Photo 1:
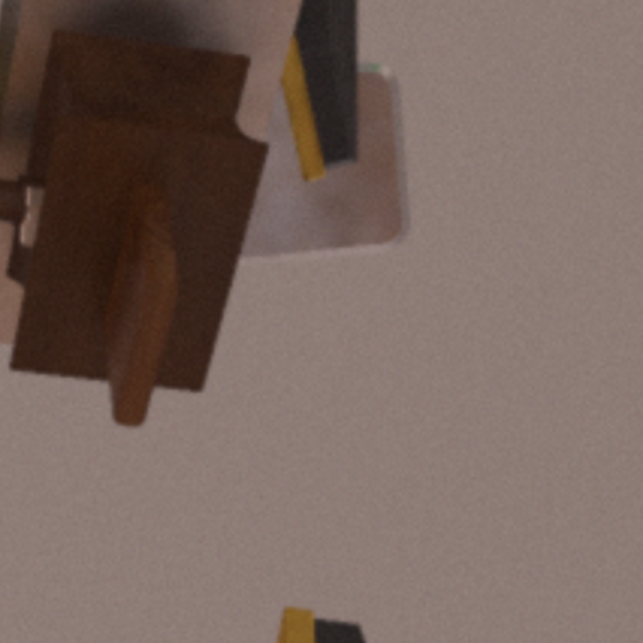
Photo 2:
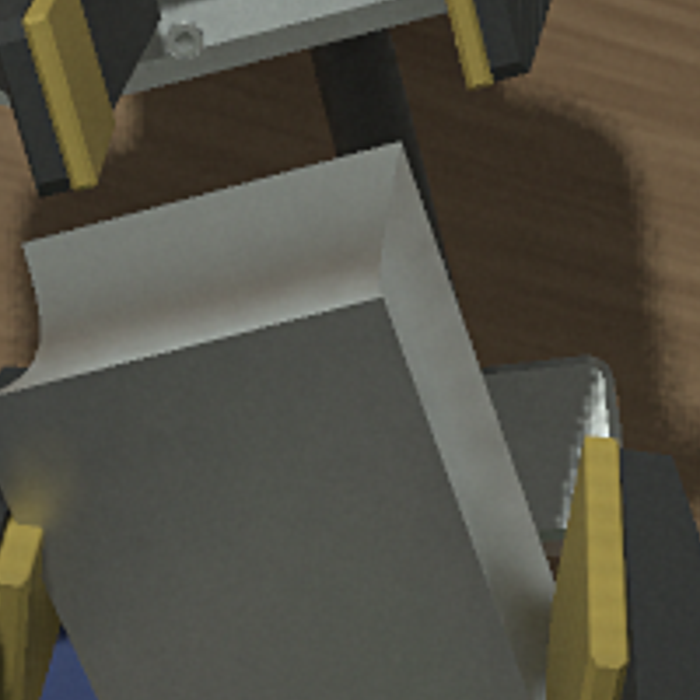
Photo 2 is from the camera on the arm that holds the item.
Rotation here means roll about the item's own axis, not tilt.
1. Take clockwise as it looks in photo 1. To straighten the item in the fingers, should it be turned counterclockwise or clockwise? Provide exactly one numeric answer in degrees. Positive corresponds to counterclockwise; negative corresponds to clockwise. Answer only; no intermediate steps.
+25
